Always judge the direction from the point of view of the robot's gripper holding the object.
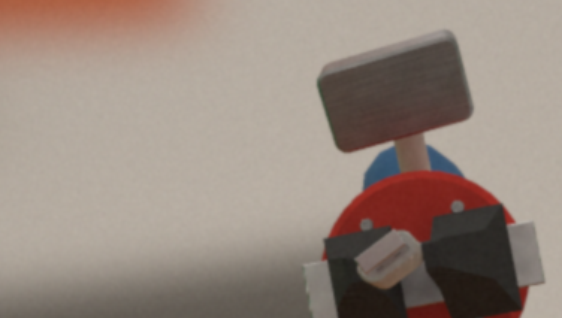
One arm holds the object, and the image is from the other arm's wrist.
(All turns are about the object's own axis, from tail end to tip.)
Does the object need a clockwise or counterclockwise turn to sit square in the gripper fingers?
counterclockwise
